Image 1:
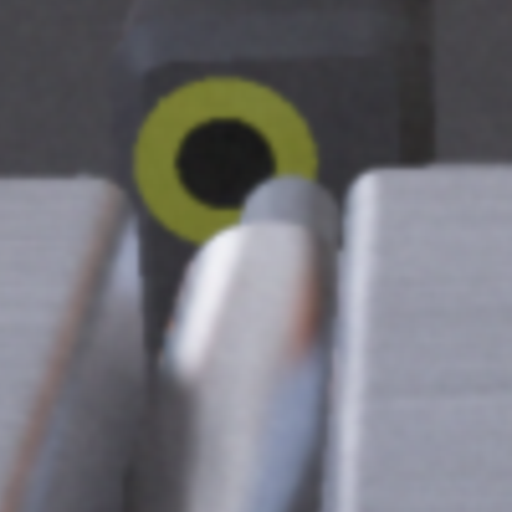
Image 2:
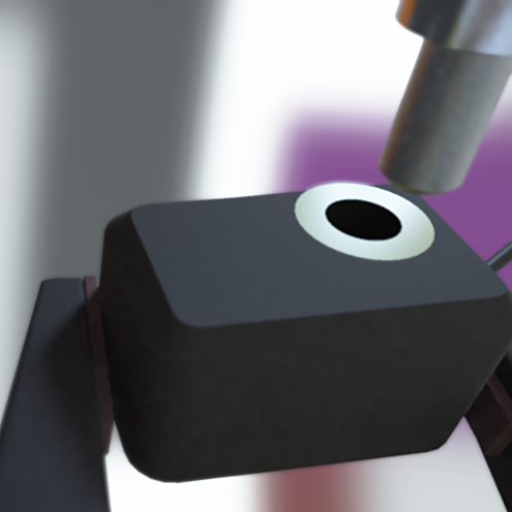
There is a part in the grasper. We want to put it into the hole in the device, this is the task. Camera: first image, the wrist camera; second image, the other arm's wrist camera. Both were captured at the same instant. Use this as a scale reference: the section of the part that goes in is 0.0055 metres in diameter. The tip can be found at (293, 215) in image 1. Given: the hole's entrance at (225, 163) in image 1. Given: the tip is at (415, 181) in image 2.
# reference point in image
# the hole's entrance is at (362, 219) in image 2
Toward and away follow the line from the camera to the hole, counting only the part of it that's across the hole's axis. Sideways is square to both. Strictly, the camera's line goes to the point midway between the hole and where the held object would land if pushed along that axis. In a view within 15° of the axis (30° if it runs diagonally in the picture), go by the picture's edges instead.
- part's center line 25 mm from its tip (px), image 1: (242, 458)
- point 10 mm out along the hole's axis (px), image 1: (209, 238)
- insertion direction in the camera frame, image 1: [-0.01, -0.24, 0.97]
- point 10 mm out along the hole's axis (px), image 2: (407, 106)
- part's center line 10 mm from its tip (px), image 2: (472, 41)
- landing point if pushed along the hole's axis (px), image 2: (384, 252)
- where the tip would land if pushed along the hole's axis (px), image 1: (299, 168)
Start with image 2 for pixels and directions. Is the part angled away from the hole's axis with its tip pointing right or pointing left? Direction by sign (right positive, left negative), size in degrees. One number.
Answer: 1
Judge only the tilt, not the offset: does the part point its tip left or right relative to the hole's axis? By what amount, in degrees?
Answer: right, 1 deg
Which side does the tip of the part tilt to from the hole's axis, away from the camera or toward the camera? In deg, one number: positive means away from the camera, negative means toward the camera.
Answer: -1
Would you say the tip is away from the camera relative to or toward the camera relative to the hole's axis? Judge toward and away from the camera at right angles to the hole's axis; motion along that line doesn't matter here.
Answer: toward
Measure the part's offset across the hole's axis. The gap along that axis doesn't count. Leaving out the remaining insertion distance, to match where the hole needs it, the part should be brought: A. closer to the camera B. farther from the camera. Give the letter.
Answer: B
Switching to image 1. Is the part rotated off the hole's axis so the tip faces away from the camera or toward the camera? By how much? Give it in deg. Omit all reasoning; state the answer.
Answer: 0 deg
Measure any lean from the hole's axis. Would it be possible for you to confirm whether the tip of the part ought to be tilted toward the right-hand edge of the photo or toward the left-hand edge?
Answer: It ought to be tilted toward the left-hand edge.
